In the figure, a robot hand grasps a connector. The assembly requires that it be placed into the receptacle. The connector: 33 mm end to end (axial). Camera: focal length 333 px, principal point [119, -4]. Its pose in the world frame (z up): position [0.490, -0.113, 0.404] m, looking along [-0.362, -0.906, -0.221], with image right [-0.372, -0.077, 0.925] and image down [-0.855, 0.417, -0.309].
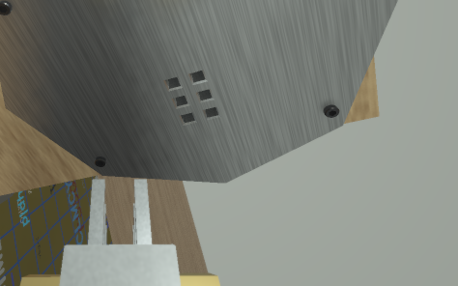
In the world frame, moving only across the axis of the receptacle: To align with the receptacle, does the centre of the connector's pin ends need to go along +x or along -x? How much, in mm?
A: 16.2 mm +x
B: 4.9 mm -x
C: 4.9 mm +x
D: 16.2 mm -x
D
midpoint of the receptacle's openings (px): [192, 99]
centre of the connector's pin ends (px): [119, 206]
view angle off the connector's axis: 61°
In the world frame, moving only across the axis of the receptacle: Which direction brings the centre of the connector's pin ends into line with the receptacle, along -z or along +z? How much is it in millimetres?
+z, 16.2 mm
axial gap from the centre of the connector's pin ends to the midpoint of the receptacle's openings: 40.6 mm
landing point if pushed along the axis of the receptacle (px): [127, 74]
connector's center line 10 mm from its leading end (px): [120, 265]
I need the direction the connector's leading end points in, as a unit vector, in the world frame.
[0.09, -0.99, -0.05]
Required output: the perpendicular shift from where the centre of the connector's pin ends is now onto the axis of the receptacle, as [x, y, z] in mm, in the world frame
[-16.2, -0.7, 16.2]
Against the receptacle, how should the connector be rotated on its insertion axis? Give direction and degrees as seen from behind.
Anticlockwise 22°
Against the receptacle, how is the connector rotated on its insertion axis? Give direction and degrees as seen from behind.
Clockwise 22°
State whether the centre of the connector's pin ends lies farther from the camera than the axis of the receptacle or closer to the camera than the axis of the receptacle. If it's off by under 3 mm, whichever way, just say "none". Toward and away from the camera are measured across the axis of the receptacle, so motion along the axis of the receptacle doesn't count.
closer
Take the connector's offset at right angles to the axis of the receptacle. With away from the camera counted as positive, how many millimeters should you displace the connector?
11.2 mm
